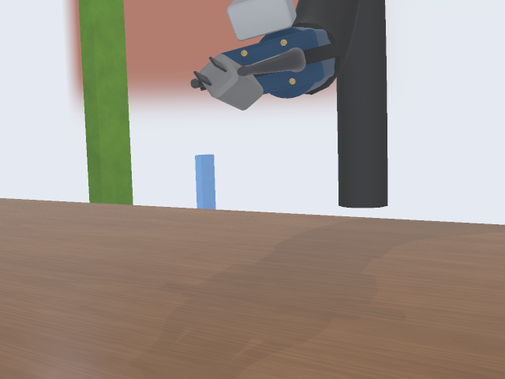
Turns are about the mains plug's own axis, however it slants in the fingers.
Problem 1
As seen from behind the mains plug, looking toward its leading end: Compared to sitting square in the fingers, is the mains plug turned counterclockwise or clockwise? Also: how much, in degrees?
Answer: 28.5 degrees clockwise
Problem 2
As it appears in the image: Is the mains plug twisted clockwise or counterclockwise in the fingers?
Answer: counterclockwise
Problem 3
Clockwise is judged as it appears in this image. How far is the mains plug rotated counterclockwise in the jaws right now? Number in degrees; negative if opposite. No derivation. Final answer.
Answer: 28.5
